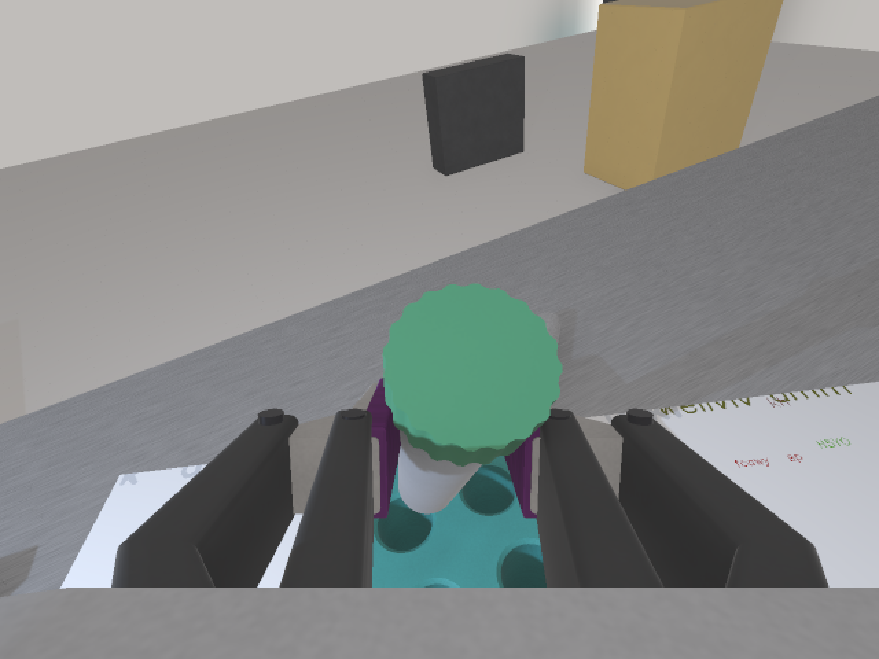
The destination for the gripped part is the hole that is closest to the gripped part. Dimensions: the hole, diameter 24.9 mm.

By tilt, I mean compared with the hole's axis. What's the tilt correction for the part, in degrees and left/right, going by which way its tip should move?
4° right
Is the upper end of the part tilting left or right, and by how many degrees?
Right, 4 degrees
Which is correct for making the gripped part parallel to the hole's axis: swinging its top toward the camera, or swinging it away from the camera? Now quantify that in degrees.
25 deg away
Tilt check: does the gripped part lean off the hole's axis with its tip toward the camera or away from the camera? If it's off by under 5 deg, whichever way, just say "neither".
Away
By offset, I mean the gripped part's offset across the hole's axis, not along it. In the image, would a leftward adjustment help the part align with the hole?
Yes
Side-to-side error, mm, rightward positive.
13.6 mm
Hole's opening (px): (404, 520)
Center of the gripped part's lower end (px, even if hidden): (427, 483)
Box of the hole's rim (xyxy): [376, 494, 431, 548]
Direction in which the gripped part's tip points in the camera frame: [-0.08, 0.46, 0.88]
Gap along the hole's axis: 23.2 mm
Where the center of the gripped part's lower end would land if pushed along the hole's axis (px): (433, 511)
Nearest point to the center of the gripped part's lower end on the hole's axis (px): (395, 493)
